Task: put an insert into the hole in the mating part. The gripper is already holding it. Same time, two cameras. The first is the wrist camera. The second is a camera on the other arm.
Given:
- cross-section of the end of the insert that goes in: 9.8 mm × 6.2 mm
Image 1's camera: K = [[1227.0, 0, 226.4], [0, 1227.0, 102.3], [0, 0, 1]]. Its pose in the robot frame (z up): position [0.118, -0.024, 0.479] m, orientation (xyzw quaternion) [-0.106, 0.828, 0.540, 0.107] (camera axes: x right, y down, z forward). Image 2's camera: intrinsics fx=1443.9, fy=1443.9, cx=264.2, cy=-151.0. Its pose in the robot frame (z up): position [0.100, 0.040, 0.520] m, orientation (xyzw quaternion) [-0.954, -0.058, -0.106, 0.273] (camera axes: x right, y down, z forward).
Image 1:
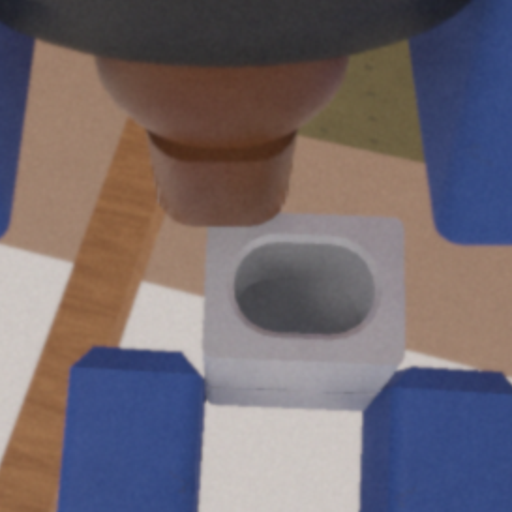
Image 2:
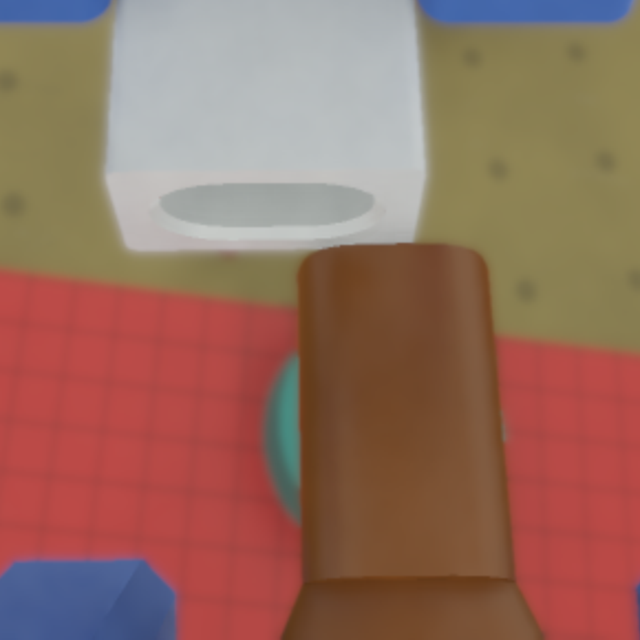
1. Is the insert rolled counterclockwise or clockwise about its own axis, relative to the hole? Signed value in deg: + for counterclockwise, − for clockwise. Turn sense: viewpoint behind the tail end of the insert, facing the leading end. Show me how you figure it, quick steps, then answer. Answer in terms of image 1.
Across its leading end, its midline runs from [159, 188] to [284, 188]
Matched to the hole, that would run from [159, 185] to [284, 190]
So it's rolled about 2° counterclockwise
Final answer: +2
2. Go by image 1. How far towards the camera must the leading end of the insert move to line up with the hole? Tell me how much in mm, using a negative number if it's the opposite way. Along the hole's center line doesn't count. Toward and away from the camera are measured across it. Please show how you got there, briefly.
Image 1: leading end at [222, 188], hole at [304, 286]
Image 2: leading end at [391, 262], hole at [267, 212]
Let g be the gap along the axis, d the offset away from image 1's camera, and s the offset to the right in image 1
s ≈ -6.8 mm
In image 1 it looks 5.3 mm out along the axis: 0.24 g + 0.96 d + 0.15 s = 5.3
In image 2 it looks 2.5 mm out along the axis: 0.94 g + 0.34 d - 0.02 s = 2.5
Solving: g = 0.1 mm, d = 6.5 mm
Final answer: +6.5
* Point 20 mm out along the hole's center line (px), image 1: [326, 203]
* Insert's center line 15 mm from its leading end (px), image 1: [222, 114]
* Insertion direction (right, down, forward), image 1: [0.00, 0.37, 0.93]
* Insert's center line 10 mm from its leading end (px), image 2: [402, 472]
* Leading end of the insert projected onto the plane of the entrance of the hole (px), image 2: [391, 259]
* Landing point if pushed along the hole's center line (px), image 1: [222, 188]
